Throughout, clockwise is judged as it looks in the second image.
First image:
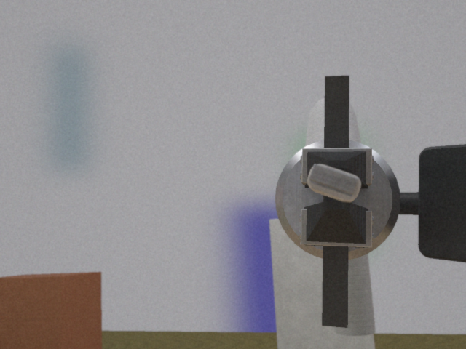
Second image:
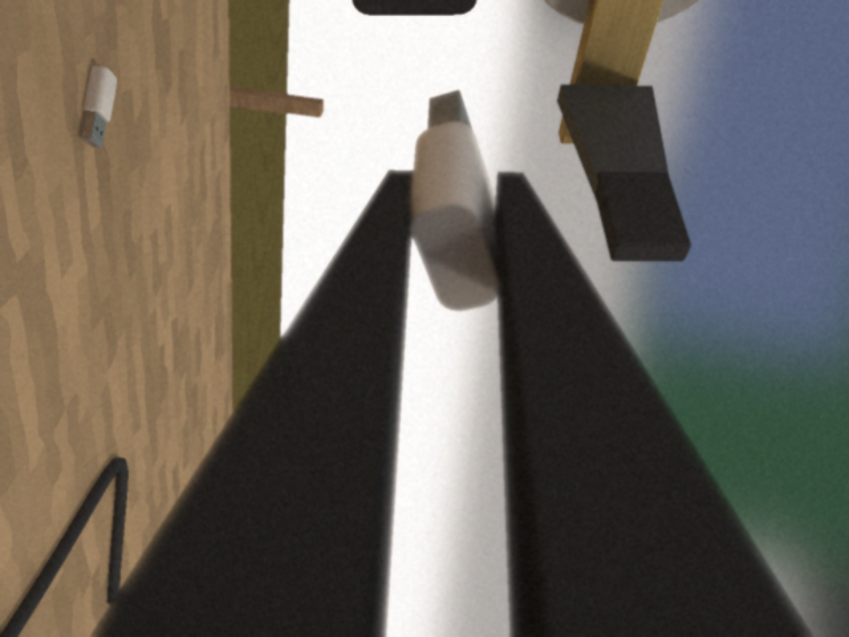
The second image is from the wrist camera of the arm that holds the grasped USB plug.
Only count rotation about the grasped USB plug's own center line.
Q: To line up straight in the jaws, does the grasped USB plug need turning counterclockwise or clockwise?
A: Clockwise

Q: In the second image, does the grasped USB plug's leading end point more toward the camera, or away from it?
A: Away
